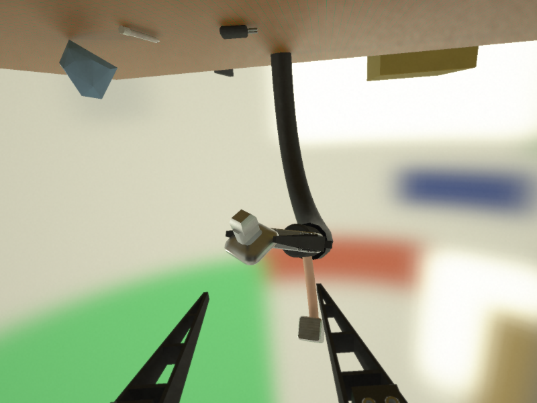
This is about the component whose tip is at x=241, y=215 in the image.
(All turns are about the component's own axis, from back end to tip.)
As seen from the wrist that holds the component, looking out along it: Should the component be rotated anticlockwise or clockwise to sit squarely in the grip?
clockwise
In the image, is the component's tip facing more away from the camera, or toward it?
toward
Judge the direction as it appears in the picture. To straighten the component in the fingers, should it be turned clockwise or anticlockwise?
anticlockwise
